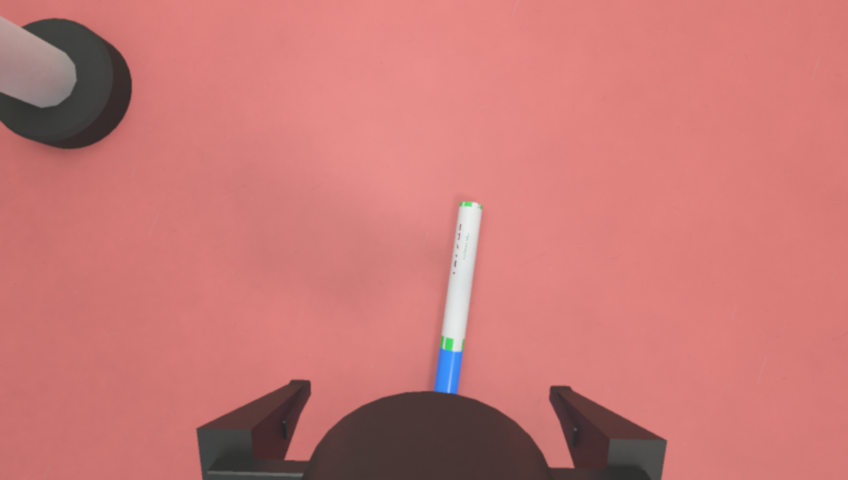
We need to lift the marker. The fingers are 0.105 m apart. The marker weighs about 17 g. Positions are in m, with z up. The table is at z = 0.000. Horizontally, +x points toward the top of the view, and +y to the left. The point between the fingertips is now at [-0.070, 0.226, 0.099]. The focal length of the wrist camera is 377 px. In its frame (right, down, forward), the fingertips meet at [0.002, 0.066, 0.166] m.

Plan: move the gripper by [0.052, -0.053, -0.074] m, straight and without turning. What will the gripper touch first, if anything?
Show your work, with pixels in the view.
Path of the gripper's tip: [429, 390] to [511, 269]
Height above the table: 0.099 m to 0.025 m
Nothing is in the way.
Answer: Nothing

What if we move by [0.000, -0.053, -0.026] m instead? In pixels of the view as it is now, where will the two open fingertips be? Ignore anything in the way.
[429, 371] and [638, 376]
